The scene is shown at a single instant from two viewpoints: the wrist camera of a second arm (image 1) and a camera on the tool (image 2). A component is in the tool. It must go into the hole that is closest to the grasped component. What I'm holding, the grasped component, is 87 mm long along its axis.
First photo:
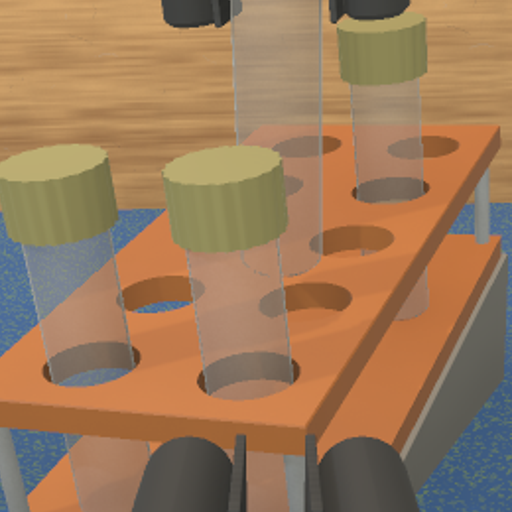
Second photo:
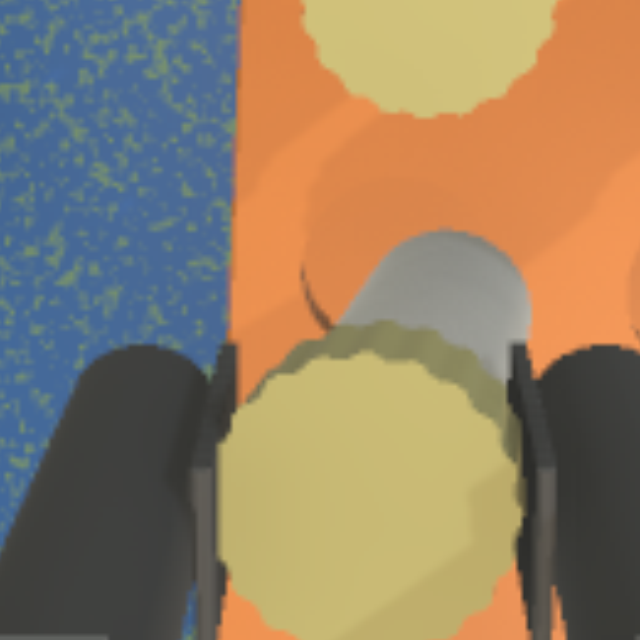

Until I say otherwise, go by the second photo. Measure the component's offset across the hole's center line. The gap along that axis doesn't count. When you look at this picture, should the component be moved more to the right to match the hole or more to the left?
left

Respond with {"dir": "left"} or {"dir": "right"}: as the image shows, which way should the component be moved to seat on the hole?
{"dir": "left"}

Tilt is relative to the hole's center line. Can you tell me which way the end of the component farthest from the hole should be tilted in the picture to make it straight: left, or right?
Right

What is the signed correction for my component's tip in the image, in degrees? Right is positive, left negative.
-6°

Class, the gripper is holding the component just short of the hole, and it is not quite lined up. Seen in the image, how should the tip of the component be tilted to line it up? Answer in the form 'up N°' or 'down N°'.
up 5°

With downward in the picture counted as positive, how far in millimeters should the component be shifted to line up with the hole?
-2.3 mm

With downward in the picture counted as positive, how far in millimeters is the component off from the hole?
+2.3 mm
